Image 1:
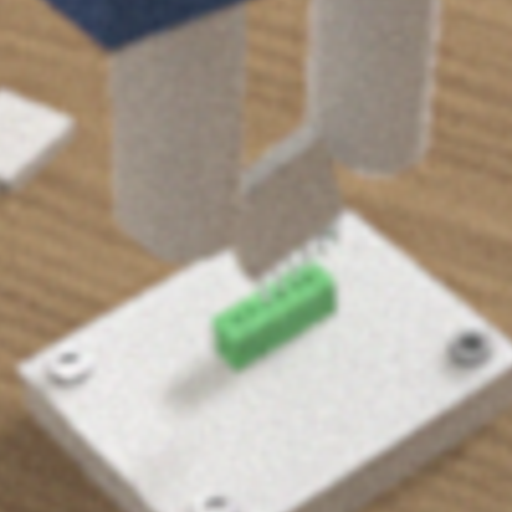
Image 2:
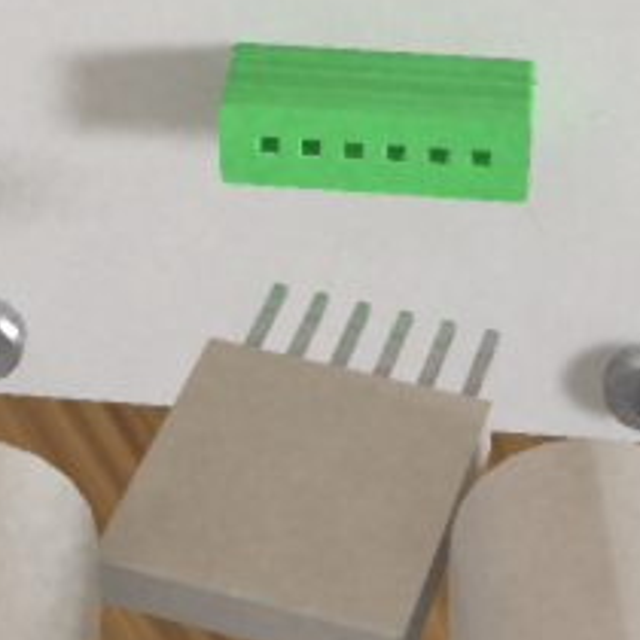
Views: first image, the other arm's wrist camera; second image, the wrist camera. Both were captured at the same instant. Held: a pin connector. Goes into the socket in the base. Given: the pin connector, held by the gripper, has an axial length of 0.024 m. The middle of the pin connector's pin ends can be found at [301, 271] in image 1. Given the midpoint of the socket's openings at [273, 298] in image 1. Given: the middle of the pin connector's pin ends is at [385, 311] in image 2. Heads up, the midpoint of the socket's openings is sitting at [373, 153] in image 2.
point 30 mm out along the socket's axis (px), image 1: [261, 138]
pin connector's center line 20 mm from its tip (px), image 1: [273, 183]
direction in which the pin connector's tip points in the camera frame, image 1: [0.14, 0.53, 0.83]
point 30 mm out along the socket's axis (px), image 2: [324, 506]
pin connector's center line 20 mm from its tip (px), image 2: [271, 561]
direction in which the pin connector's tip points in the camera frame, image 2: [0.33, -0.53, 0.79]
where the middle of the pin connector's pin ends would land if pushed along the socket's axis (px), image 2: [395, 224]
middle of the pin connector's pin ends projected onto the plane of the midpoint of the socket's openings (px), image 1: [304, 313]
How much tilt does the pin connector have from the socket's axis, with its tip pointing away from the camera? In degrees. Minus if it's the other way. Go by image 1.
+9
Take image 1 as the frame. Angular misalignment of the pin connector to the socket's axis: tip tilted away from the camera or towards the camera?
away
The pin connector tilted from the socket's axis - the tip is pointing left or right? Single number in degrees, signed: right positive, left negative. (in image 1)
+9
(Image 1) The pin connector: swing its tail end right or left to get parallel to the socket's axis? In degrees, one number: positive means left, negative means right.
-9
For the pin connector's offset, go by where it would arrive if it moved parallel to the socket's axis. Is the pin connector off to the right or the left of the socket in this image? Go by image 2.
The right
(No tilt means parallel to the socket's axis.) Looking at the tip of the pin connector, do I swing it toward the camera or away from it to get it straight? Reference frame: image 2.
Away
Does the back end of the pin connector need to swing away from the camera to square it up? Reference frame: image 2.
No
